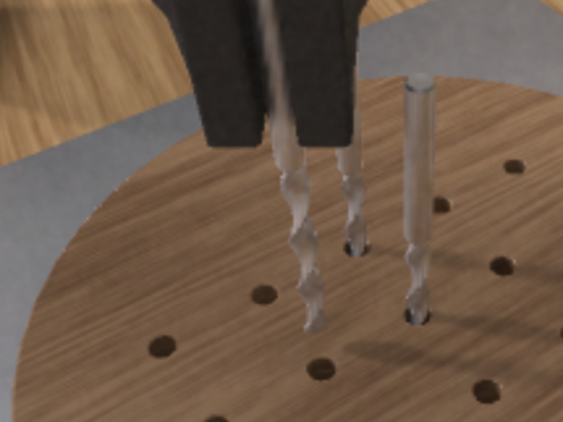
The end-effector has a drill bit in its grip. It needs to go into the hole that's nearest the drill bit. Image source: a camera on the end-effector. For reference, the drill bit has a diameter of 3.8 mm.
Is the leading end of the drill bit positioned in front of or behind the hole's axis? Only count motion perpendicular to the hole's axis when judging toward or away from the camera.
behind

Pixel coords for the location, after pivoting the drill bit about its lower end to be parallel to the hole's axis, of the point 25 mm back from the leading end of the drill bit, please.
(299, 208)

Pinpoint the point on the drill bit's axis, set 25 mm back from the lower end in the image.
(298, 206)

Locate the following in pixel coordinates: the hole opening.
(322, 368)

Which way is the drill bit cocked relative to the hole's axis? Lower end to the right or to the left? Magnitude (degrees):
0°

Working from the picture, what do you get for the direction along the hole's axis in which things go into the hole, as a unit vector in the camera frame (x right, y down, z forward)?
[-0.01, 0.66, 0.75]

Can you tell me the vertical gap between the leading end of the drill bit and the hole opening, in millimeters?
3.0 mm

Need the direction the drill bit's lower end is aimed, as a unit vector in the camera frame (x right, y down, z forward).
[0.00, 0.67, 0.74]

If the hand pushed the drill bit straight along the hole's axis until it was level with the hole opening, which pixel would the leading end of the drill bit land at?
(318, 340)

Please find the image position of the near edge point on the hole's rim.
(323, 379)

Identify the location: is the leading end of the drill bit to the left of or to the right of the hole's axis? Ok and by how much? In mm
0.0 mm

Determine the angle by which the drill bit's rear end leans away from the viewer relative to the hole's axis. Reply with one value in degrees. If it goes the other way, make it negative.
1
